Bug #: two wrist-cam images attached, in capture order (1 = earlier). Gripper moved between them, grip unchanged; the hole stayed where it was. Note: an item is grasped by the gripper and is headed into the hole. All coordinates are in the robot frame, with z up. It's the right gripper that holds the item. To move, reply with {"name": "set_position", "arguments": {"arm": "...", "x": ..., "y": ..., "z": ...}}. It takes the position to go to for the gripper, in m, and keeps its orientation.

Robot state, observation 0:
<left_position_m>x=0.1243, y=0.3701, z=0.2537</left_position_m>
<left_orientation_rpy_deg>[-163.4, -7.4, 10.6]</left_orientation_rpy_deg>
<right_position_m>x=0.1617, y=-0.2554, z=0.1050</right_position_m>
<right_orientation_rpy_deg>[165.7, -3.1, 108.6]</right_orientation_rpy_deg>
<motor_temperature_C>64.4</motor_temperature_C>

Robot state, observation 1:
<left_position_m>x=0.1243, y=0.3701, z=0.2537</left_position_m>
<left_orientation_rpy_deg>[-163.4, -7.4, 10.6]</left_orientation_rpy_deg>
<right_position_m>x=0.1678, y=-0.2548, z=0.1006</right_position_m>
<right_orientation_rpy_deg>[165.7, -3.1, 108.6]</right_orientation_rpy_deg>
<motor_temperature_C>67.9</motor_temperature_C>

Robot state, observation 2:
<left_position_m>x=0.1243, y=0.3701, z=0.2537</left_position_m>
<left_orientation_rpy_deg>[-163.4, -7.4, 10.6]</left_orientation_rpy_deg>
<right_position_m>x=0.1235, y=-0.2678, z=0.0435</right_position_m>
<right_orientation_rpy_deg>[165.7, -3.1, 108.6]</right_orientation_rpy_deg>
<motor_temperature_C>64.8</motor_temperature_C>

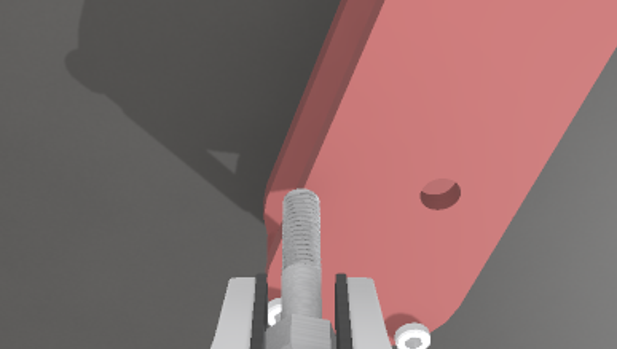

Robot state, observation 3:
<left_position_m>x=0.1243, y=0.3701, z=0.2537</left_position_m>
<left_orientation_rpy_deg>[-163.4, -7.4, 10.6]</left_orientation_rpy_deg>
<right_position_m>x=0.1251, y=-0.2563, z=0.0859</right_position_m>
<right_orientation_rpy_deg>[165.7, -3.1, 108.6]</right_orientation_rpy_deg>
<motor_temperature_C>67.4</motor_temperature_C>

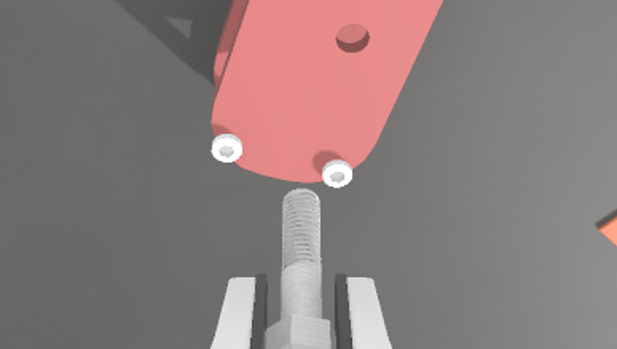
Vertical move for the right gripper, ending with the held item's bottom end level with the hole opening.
{"name": "set_position", "arguments": {"arm": "right", "x": 0.1251, "y": -0.2563, "z": 0.0414}}
